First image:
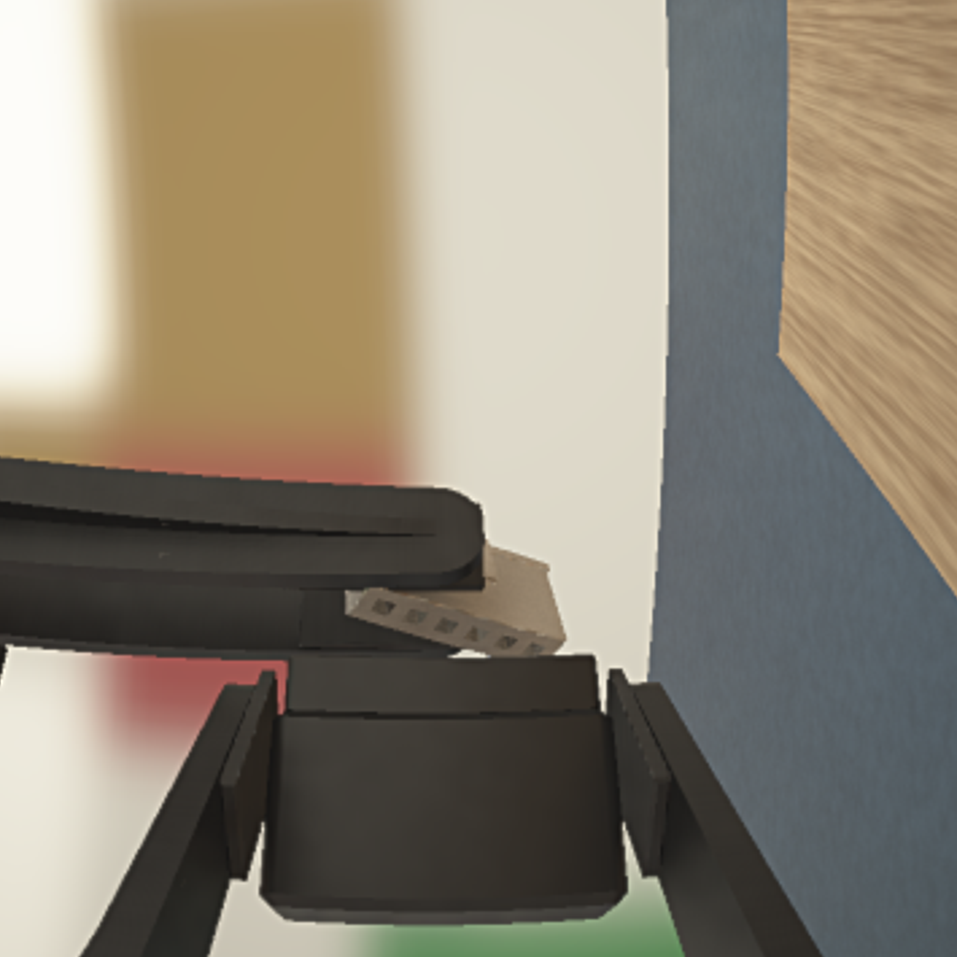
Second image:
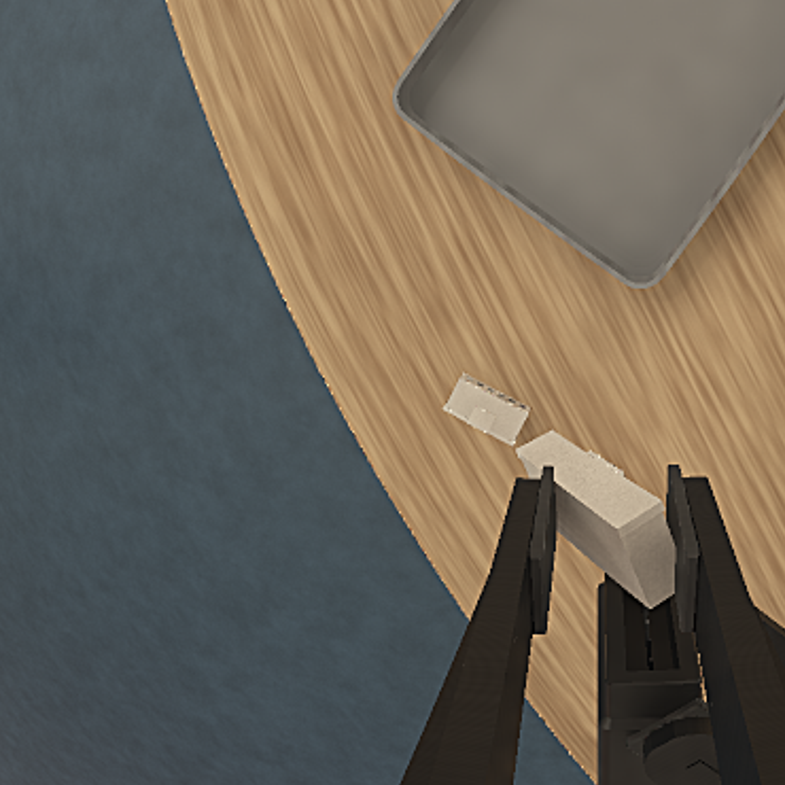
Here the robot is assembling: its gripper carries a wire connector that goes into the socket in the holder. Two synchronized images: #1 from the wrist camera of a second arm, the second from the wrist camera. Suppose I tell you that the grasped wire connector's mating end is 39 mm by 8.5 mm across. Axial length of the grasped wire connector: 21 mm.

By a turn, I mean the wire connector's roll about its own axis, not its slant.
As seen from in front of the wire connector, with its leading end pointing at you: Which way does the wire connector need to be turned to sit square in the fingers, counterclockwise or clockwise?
Counterclockwise
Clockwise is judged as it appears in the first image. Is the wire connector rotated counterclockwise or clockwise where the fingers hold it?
Clockwise
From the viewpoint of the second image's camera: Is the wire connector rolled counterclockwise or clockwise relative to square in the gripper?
Counterclockwise
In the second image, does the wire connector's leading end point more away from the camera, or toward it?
Away
